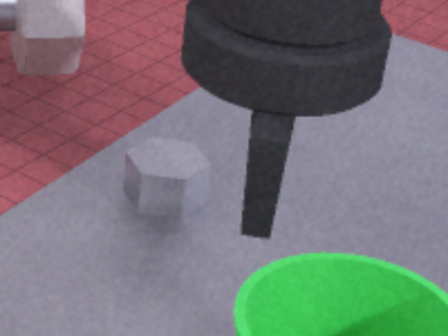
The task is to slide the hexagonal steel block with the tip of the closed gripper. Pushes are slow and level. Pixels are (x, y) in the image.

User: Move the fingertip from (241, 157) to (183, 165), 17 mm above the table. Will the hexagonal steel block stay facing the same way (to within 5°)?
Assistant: Yes
